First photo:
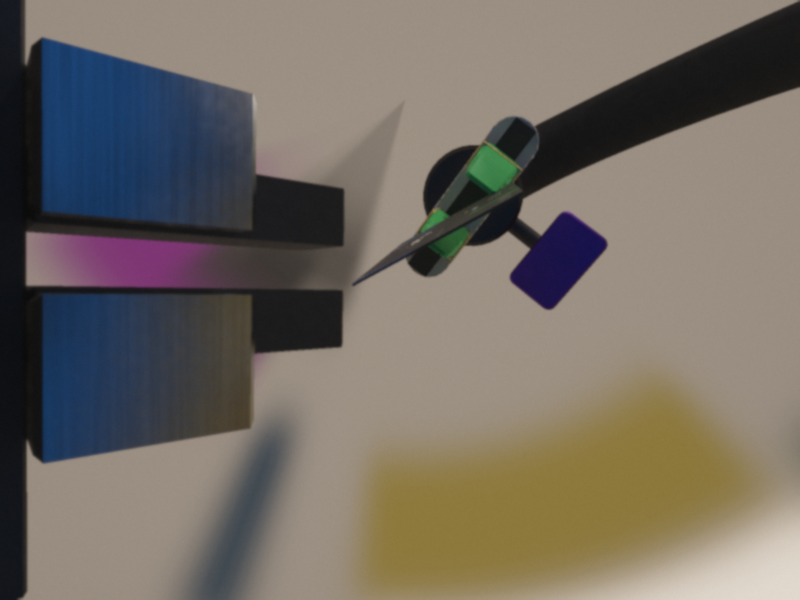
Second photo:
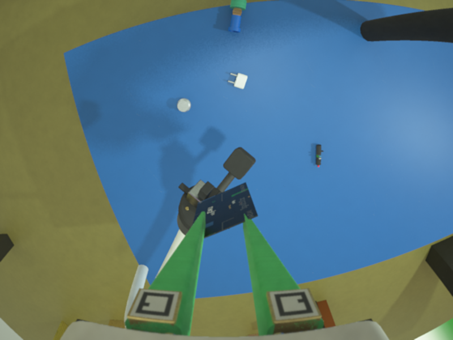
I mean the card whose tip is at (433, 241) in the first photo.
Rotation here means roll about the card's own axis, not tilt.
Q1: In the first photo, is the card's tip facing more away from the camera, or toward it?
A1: Toward
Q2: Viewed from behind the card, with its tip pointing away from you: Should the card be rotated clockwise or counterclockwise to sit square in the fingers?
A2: Clockwise
